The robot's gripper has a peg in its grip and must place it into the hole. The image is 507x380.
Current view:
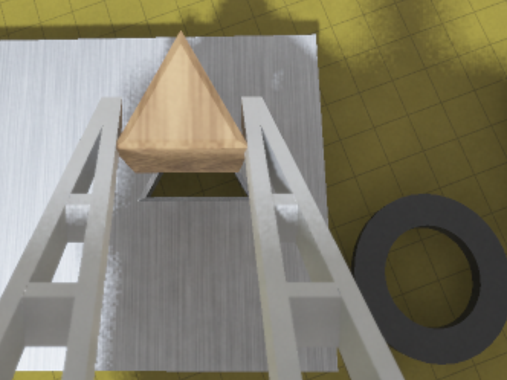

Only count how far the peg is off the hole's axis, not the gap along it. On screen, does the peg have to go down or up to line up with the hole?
Down
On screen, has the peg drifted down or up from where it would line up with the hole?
Up
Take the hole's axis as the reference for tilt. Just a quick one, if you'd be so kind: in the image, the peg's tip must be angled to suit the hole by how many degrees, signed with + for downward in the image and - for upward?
+2°
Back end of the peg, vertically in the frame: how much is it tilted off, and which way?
2°, down
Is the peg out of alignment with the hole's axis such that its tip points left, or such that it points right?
left
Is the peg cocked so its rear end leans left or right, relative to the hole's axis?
right
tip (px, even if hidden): (186, 141)
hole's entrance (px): (196, 164)
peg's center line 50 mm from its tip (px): (181, 107)
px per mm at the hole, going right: 4.5
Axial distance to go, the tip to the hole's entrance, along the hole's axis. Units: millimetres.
Hard to tell when looking along the axis: about 2 to 25 mm. A side view would settle it.
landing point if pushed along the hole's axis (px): (193, 156)
